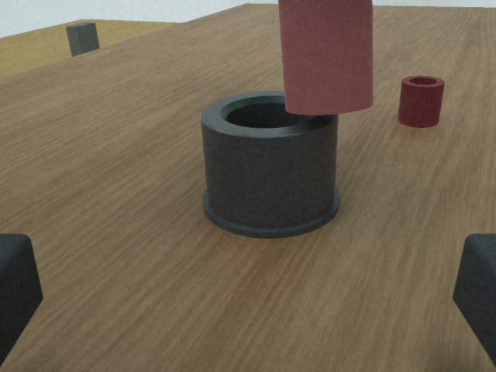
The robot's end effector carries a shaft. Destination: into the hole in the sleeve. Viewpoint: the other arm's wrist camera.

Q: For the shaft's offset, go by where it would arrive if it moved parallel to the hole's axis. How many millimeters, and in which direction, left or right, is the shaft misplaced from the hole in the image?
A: 19 mm, right
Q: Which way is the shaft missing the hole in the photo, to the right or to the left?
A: It's missing it to the right.
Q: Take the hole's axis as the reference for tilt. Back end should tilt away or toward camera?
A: toward
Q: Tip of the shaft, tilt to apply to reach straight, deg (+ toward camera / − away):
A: -9.0°
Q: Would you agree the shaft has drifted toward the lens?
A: Yes
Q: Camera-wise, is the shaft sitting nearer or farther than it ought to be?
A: nearer
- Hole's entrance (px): (268,110)
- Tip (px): (328,106)
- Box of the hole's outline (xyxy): [226, 97, 311, 125]
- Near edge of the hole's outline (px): (266,125)
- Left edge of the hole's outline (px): (226,110)
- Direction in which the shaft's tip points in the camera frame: [0.09, 0.94, 0.32]
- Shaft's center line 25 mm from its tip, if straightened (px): (332,19)
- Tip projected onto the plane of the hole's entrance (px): (328,119)
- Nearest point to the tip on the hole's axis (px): (268,97)
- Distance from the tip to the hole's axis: 21 mm
